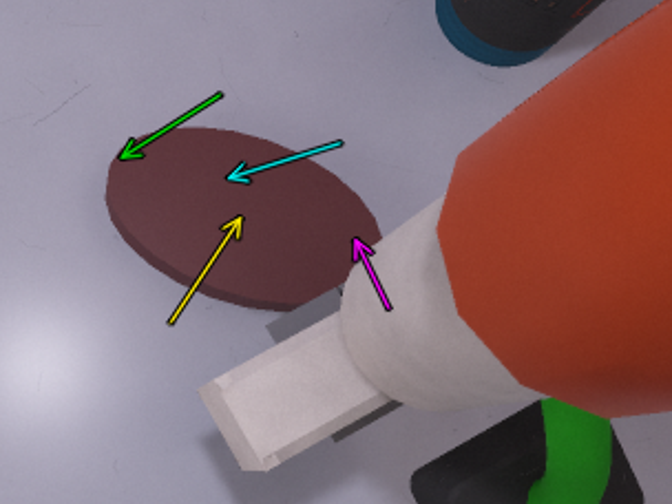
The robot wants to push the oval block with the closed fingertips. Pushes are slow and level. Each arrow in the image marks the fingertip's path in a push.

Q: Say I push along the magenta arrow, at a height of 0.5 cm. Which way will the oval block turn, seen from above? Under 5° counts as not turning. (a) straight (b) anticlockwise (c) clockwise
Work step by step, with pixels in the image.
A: The push goes from [388, 308] to [355, 240].
In the image, it goes mostly up.
The center of mass is at [239, 219].
The push's line passes right of the center of mass.
Pushing up, right of the center of mass, turns it counterclockwise.
Answer: b
